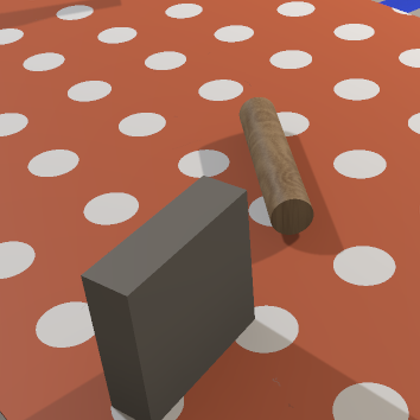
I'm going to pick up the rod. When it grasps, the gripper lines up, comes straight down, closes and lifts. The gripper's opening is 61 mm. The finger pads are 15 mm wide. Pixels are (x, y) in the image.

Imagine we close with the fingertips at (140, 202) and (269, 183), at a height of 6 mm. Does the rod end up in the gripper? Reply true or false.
false
